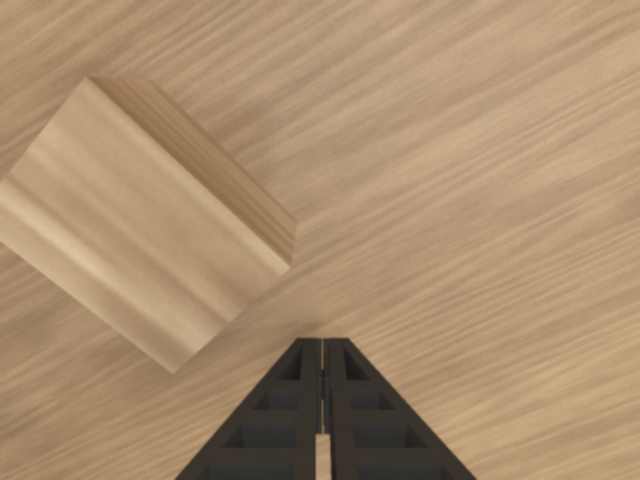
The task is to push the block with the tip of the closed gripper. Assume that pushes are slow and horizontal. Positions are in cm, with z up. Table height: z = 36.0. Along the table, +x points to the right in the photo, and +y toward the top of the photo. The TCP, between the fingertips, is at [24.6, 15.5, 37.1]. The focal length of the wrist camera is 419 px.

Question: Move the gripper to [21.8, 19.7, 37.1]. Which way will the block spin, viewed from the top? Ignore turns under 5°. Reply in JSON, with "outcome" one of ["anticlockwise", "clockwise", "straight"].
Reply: {"outcome": "anticlockwise"}

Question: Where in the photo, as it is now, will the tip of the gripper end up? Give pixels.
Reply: [197, 201]

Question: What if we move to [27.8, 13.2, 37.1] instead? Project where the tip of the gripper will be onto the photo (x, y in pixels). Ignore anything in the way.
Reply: [439, 434]
